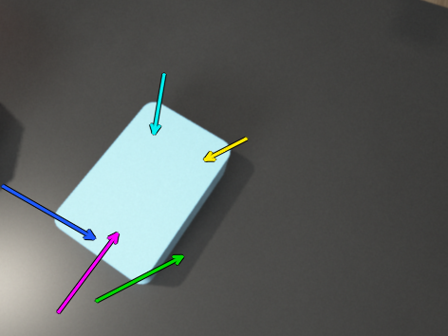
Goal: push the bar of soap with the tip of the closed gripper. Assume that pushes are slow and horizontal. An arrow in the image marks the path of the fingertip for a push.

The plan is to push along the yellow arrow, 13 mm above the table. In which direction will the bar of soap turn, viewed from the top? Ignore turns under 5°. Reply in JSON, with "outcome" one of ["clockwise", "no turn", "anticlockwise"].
{"outcome": "no turn"}
